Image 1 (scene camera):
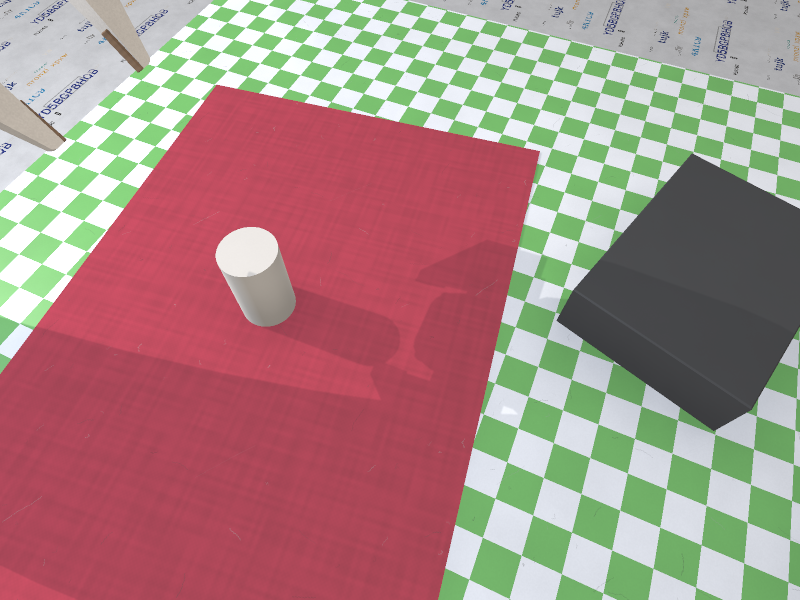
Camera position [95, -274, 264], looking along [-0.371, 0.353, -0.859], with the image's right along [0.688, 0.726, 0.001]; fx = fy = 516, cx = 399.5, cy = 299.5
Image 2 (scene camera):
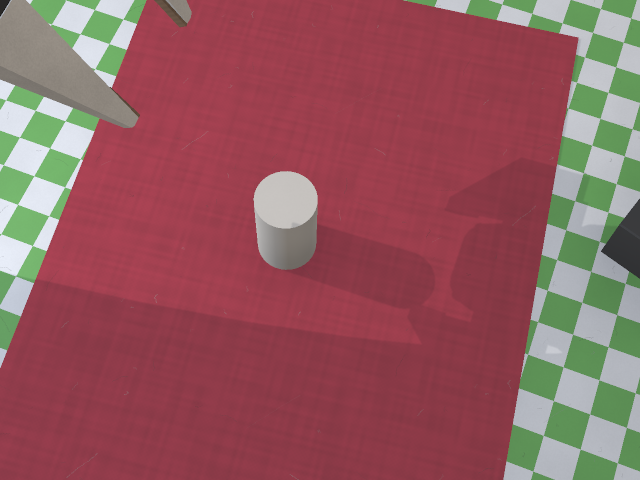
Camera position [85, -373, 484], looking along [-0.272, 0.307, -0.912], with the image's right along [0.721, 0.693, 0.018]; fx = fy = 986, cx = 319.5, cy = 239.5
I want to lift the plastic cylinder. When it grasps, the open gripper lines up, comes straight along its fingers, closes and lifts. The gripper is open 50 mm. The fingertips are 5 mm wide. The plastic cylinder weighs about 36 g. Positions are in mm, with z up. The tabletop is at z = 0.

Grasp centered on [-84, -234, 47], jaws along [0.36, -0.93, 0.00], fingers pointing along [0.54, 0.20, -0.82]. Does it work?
No.
